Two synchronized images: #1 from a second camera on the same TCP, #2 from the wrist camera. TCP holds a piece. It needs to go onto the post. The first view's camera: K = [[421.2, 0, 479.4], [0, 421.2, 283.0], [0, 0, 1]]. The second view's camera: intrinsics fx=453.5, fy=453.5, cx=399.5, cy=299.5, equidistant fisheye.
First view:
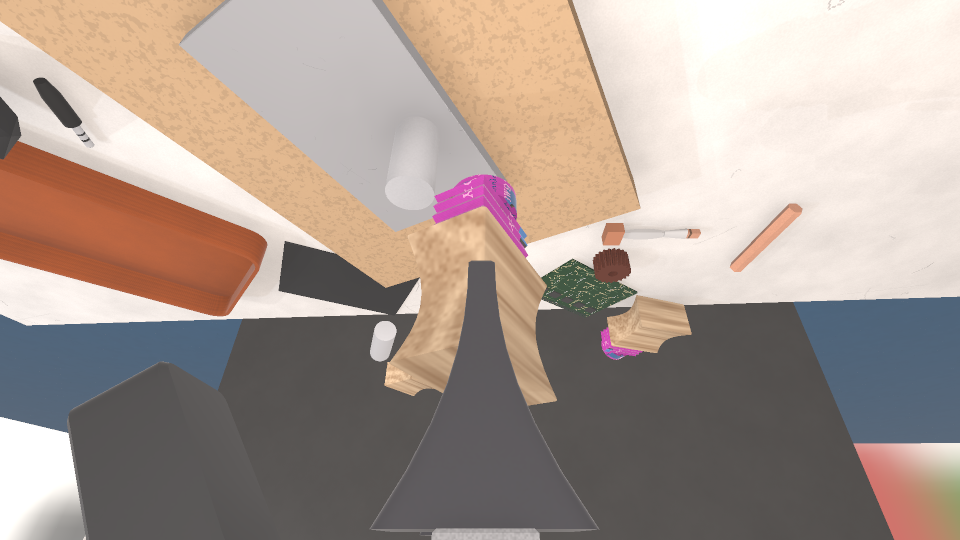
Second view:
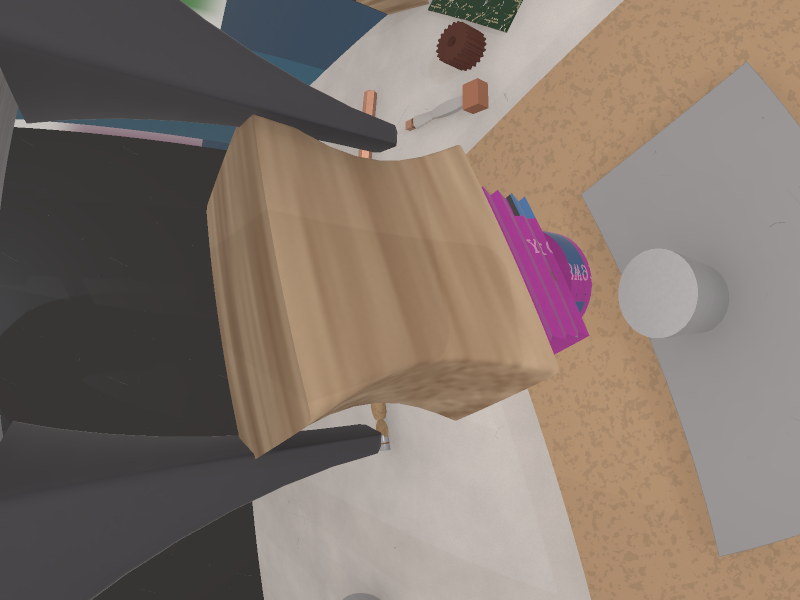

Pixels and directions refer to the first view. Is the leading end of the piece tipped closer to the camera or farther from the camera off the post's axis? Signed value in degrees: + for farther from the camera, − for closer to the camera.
+2

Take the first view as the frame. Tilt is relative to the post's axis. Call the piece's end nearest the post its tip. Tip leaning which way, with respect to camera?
Away from the camera.

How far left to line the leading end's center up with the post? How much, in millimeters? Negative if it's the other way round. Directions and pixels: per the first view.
+27

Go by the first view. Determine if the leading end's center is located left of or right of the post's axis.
right

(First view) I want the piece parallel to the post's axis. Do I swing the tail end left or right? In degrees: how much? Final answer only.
0°
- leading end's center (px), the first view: (483,199)
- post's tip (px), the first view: (409,193)
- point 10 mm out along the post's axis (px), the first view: (407,214)
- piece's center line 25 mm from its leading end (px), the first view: (482,252)
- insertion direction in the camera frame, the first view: [0.02, -0.85, 0.52]
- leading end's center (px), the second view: (548,284)
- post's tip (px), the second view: (656,293)
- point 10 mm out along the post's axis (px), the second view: (638,291)
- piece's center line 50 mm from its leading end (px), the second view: (367,281)
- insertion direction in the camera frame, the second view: [0.80, 0.03, 0.60]
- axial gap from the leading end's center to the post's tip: 1 mm
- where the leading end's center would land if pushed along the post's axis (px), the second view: (550,284)
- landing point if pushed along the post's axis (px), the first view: (483,197)

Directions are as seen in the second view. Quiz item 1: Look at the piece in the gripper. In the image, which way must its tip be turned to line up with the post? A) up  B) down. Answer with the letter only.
B
